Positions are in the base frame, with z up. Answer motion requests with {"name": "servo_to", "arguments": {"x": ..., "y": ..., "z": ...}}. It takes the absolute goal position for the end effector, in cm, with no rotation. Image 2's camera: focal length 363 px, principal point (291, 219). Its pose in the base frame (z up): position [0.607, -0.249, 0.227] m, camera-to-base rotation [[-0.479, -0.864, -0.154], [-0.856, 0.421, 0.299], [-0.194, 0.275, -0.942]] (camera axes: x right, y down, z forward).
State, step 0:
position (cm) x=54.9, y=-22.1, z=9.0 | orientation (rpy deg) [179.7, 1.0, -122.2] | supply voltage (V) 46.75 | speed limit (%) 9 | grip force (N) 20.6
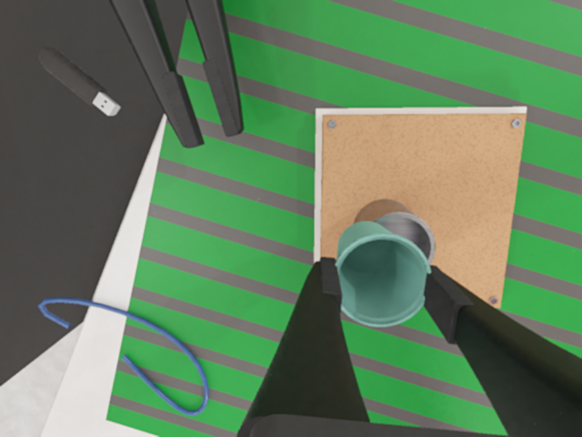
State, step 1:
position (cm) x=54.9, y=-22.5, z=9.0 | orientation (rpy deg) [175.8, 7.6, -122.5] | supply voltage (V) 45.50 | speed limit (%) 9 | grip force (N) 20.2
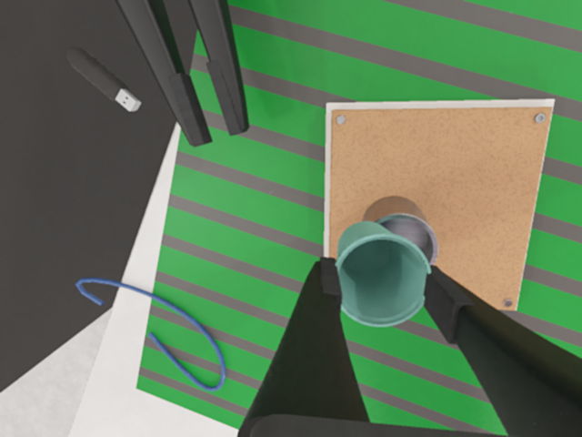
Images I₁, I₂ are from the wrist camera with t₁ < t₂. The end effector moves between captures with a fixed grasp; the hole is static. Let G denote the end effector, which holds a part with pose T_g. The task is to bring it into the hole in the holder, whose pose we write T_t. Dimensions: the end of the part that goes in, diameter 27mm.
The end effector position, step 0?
x=54.9, y=-22.1, z=9.0
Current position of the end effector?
x=54.9, y=-22.5, z=9.0
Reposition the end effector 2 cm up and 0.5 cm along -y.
{"name": "servo_to", "arguments": {"x": 54.9, "y": -23.0, "z": 11.0}}
